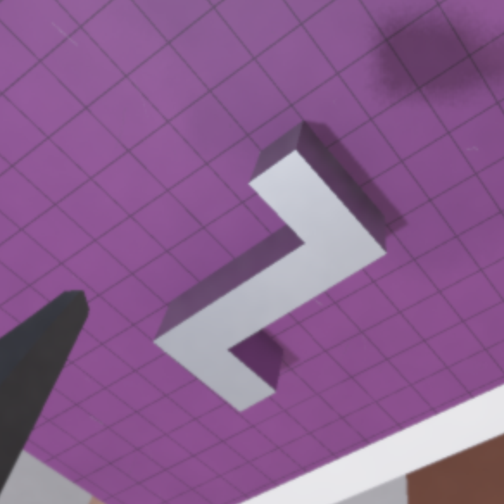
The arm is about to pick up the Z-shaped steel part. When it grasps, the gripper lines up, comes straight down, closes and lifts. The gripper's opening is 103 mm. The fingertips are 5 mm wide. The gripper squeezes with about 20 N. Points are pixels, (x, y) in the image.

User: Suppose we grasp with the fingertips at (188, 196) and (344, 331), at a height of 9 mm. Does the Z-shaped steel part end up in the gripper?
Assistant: Yes.
